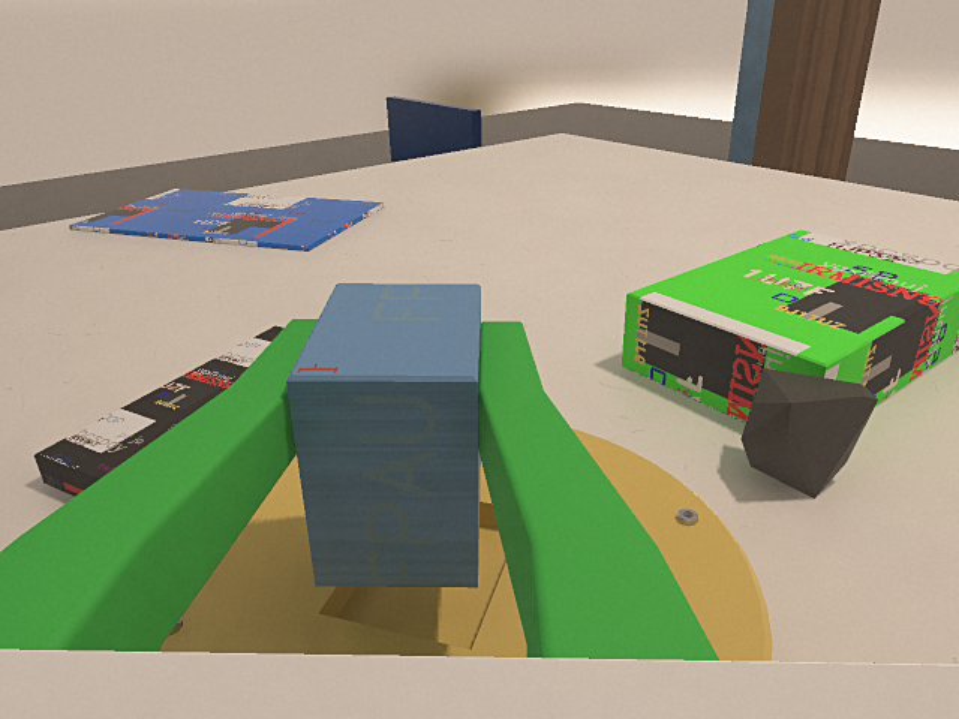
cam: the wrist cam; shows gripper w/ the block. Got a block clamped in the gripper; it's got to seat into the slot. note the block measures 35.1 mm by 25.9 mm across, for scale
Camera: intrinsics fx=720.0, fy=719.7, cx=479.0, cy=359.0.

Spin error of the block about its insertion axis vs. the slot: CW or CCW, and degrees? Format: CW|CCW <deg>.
CCW 17

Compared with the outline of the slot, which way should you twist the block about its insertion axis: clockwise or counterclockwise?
Twist it clockwise.

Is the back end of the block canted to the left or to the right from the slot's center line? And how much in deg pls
right, 1°

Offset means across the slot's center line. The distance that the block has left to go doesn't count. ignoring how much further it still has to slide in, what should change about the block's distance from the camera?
make it farther
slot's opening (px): (431, 557)
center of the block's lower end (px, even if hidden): (408, 517)
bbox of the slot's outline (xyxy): [318, 487, 526, 649]
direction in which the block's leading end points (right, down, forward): [0.00, 0.89, 0.46]
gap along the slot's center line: 12 mm
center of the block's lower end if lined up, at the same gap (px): (427, 506)
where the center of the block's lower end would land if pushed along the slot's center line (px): (412, 568)
